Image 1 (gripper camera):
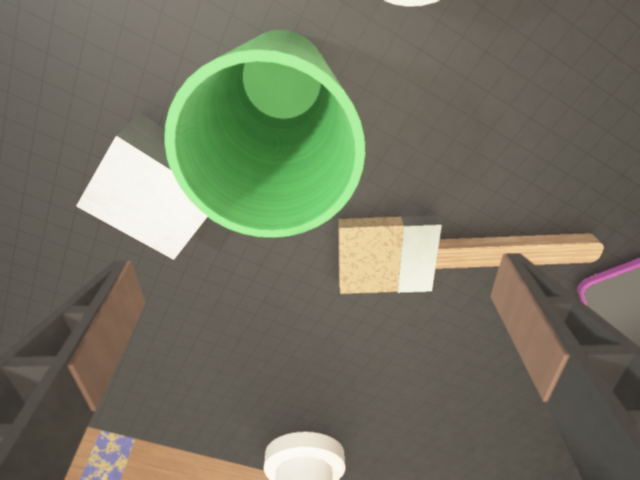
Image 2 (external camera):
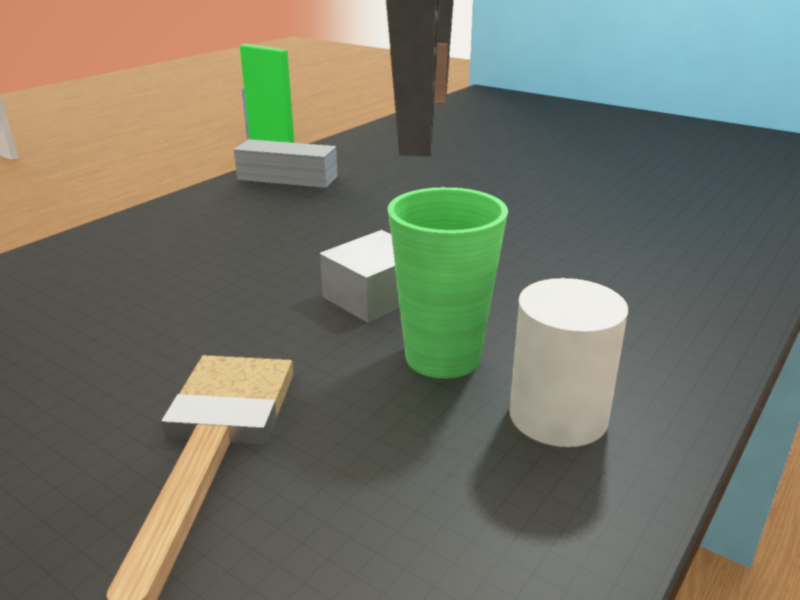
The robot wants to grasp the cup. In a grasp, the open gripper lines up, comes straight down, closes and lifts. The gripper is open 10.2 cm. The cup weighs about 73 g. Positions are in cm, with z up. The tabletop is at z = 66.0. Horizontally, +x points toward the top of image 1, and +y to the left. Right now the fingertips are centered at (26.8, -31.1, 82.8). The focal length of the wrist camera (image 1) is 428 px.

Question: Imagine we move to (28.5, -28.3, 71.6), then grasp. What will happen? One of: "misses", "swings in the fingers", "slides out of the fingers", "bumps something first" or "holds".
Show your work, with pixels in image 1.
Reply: Open fingertips: (149, 101) and (363, 98)
Their height above the table: 5.6 cm
Way in: clear.
The fingers overlap it by 5.5 cm from their tips.
Width at the pads: 7.2 cm
Once gripped, the pads press on it head-on.
Weight: about 73 g
Center of mass: (276, 107), 0.5 cm horizontally from the middle of where it's gripped
The pads can hold that.
Answer: holds

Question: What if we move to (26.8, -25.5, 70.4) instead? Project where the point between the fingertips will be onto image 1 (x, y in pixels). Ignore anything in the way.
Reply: (208, 125)

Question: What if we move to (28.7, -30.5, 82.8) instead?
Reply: (296, 223)

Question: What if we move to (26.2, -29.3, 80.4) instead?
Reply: (263, 246)

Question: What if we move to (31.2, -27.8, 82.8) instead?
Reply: (171, 130)
